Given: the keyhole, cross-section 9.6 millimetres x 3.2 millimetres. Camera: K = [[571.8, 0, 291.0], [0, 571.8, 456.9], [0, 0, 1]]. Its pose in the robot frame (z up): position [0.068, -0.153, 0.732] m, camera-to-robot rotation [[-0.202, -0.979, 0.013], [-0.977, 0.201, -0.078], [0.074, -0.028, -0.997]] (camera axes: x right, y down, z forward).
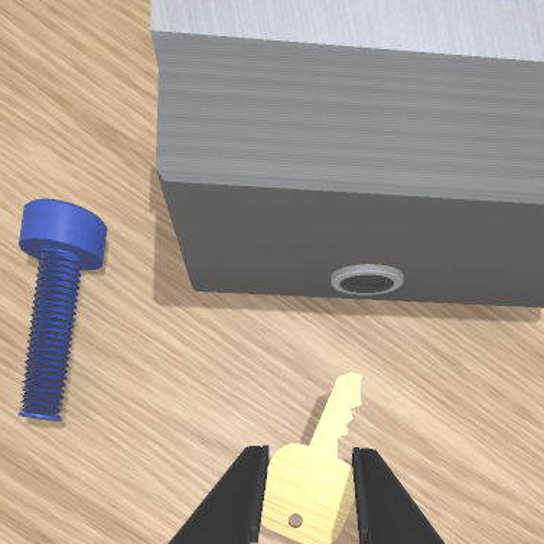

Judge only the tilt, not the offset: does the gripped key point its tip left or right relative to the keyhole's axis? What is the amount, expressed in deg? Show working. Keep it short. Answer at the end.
Tip at (356, 374)
30 mm back along its center line: (314, 475)
If it were straight, that would be at (354, 483)
The difference has a component of 40.1 px left
At about 3.64 px/mm, that's 40.1 / 3.64 = 11.0 mm
Its tail end leans asin(11.0 / 30) = 22° that way, so its tip points right
Answer: 22° right

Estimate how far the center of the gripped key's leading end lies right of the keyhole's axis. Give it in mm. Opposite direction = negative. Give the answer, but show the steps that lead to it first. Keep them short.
Tip at (356, 374), keyhole at (366, 284)
Gap along the axis ≈ 25.0 mm
Pushed straight in, it lands at (358, 284)
Its miss has a component of 8.2 px left
Scale that way ≈ 3.65 px/mm
Offset = 8.2 / 3.65 = 2.2 mm
Answer: -2.2

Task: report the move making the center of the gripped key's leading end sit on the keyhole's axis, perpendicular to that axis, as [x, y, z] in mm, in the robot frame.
[-0.5, -2.1, 0.7]

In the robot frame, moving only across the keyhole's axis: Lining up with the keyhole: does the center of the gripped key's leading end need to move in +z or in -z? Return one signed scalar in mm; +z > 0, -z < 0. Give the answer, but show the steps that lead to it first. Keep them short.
Move right ≈ 2.2 mm, along [-0.22, -0.96, 0.19]
Move away from the camera ≈ -0.2 mm, along [-0.04, -0.19, -0.98]
z: 2.2 × 0.19 + -0.2 × -0.98 = 0.6 mm
Answer: 0.6

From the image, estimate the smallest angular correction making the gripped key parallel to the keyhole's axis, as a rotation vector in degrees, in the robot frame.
[1, 5, 21]

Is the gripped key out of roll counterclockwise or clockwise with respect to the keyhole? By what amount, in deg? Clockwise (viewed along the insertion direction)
6° counterclockwise

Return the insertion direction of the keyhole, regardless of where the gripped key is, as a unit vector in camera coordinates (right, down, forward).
[0.02, -1.00, 0.03]

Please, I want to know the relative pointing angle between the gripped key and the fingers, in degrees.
61

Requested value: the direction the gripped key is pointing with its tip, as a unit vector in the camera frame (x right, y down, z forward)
[0.38, -0.92, -0.03]
